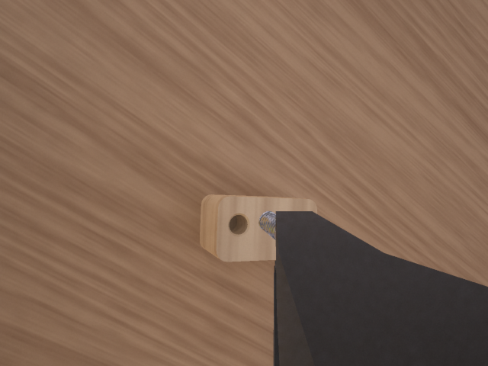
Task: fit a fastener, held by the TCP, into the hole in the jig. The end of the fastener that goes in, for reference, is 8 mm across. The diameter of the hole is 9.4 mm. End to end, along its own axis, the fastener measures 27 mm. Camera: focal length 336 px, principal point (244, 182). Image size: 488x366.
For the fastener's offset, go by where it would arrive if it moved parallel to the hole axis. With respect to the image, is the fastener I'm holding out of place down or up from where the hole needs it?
up
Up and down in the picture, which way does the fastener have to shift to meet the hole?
Down
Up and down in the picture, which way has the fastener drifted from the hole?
Up
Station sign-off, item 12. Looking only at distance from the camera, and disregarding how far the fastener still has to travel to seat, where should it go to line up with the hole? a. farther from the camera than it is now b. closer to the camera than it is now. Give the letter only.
a
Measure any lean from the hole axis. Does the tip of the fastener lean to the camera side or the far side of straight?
It leans to the camera side, by 8°.
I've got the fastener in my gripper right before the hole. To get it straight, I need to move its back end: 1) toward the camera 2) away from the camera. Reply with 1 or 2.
1
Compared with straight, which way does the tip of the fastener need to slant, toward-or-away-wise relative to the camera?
Away from the camera
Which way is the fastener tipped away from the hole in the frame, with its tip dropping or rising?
rising
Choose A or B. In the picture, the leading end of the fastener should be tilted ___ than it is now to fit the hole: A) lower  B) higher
A
